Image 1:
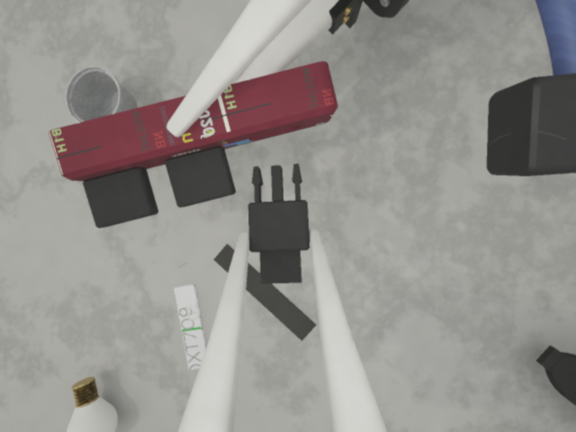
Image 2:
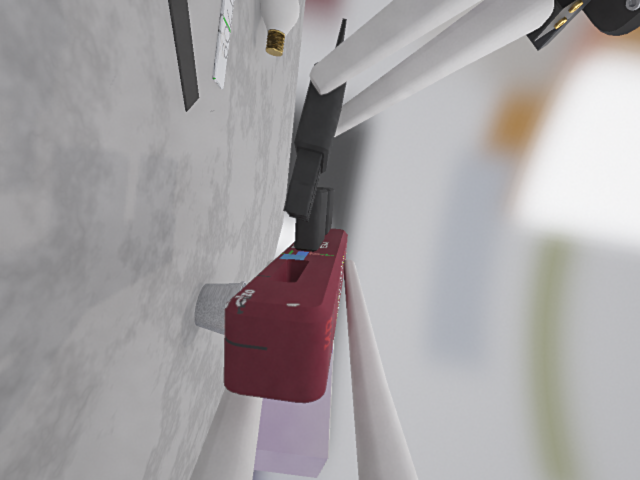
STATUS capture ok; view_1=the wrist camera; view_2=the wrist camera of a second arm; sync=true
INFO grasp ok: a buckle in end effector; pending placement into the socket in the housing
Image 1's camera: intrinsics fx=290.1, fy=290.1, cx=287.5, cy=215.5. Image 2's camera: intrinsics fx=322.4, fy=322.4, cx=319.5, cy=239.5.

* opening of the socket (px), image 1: (274, 133)
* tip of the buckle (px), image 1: (276, 166)
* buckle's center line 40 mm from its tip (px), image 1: (279, 249)
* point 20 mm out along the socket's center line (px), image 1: (284, 173)
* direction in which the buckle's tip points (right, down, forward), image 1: [-0.04, -1.00, 0.09]
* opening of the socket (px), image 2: (291, 269)
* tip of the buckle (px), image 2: (296, 216)
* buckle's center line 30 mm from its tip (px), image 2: (321, 121)
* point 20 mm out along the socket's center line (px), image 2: (295, 203)
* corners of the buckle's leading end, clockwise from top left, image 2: (282, 210), (306, 216), (308, 221), (289, 216)
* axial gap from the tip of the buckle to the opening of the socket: 15.8 mm
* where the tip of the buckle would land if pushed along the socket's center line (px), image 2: (294, 266)
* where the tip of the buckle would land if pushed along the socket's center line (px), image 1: (268, 134)
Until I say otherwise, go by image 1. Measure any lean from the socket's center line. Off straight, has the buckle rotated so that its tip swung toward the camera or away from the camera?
Away from the camera
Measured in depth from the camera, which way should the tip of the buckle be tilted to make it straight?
Toward the camera
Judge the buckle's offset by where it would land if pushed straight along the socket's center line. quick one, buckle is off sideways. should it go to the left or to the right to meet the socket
to the right
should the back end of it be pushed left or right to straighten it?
right
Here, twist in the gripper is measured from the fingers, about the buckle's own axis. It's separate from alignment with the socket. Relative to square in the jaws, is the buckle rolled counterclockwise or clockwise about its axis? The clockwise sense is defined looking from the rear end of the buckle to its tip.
counterclockwise
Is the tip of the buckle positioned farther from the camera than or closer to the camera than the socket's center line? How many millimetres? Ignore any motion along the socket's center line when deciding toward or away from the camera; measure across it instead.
closer, 0.3 mm
